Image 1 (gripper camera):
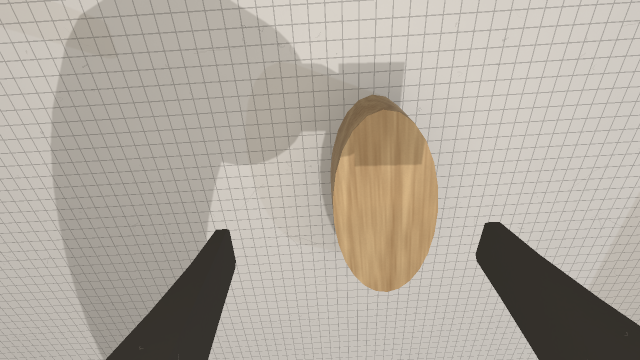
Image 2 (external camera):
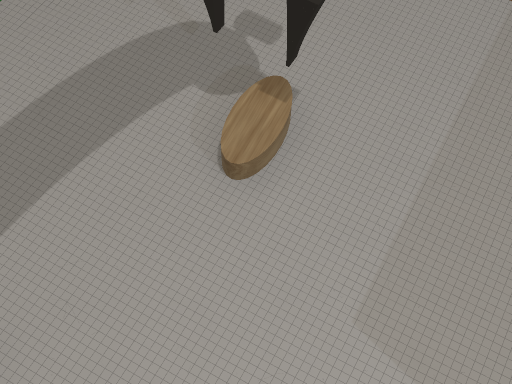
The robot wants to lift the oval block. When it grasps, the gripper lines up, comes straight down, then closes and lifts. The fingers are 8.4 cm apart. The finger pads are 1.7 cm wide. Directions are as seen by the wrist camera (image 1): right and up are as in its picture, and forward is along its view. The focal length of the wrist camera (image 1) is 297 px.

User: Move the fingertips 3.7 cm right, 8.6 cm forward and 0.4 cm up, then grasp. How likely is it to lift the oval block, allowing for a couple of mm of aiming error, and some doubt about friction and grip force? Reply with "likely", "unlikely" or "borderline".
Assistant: borderline

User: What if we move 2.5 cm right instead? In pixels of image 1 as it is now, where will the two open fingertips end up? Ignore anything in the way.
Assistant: [306, 245] and [553, 239]

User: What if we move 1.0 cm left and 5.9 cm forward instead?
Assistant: [245, 221] and [401, 217]

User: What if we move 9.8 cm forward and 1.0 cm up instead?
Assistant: [275, 198] and [401, 195]

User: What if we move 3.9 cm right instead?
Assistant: [347, 245] and [593, 239]

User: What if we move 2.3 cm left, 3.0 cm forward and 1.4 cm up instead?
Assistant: [201, 197] and [391, 192]

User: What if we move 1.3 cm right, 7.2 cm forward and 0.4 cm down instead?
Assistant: [291, 225] and [435, 221]
